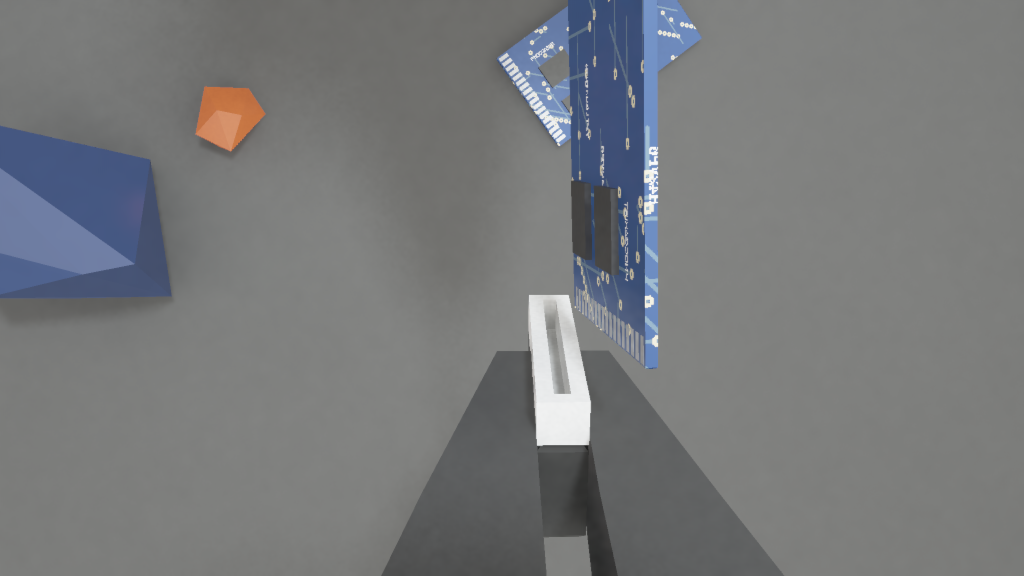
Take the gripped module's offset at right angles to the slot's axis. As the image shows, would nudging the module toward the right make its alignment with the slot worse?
Yes

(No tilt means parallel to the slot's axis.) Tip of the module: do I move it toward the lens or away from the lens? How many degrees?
Away from the lens, 9.2°

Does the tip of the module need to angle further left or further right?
Further left

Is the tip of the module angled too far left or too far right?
Too far right

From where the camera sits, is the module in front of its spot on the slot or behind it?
in front

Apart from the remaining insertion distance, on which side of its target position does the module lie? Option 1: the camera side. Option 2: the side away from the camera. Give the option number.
1

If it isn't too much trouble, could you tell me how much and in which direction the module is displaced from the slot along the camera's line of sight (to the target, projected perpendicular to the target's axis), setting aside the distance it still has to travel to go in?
16 mm toward the camera
